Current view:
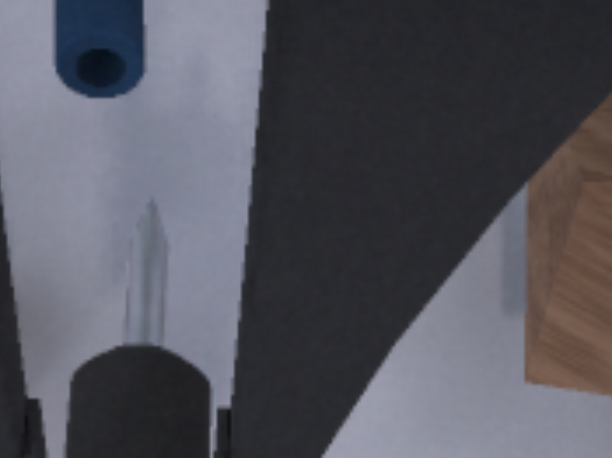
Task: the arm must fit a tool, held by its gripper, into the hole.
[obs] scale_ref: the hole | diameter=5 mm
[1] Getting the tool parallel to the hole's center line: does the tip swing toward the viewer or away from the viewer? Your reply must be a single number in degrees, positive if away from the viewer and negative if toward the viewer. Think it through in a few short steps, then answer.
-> Tip at [151, 199]
20 mm back along its center line: [142, 374]
If it were straight, that would be at [158, 375]
The difference has a component of 0.8 px toward the viewer
At about 6.25 px/mm, that's 0.8 / 6.25 = 0.1 mm
Its tail end leans asin(0.1 / 20) = 0° that way
=> 0

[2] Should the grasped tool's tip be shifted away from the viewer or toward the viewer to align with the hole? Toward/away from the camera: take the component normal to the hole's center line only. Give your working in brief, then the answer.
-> Tip at [151, 199], hole at [100, 68]
Gap along the axis ≈ 15.2 mm
Pushed straight in, it lands at [147, 80]
Its miss has a component of 12.3 px away from the viewer
Scale that way ≈ 7.58 px/mm
Offset = 12.3 / 7.58 = 1.6 mm
=> toward
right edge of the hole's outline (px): [125, 68]
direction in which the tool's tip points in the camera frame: [0.02, -0.90, 0.43]
